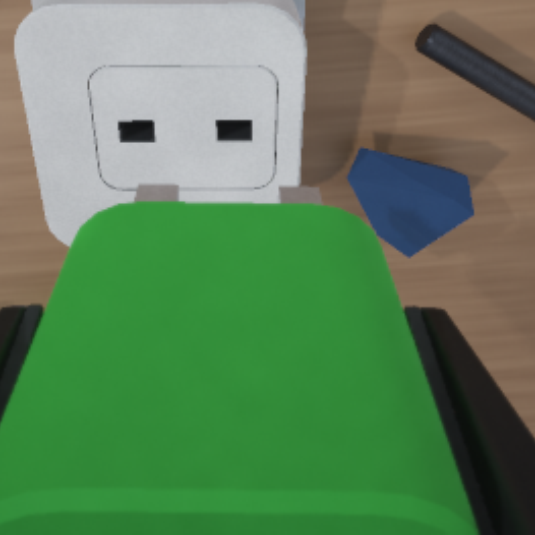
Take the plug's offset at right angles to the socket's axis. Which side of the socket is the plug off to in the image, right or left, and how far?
Right, 8.9 mm

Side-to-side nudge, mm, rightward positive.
-8.9 mm

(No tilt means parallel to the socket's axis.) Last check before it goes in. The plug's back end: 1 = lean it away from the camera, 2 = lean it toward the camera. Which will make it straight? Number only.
1

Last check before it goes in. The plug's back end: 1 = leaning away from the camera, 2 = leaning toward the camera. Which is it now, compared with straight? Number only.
2

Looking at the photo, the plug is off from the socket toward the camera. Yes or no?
Yes

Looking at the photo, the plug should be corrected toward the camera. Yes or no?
No
